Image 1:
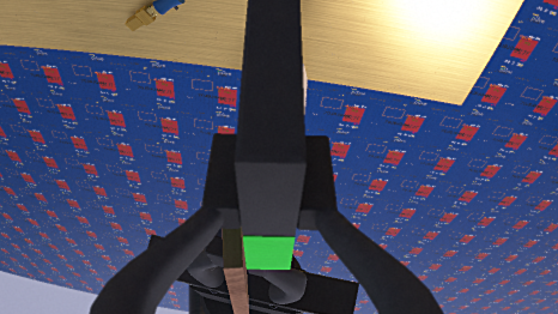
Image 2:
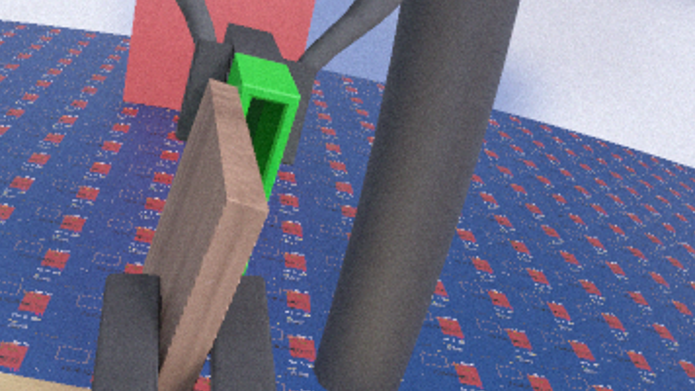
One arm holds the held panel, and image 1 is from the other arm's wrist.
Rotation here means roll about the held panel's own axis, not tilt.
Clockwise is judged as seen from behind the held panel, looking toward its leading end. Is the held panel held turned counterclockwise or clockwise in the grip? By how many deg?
clockwise, 18 deg
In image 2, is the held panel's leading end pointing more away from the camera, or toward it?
away
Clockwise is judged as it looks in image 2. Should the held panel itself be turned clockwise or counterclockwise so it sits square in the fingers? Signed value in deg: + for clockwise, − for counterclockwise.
-18
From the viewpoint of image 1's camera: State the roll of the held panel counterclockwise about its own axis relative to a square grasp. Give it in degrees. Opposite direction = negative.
18
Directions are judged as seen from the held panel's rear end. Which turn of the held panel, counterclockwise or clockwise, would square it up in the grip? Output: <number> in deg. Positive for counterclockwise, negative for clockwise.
18
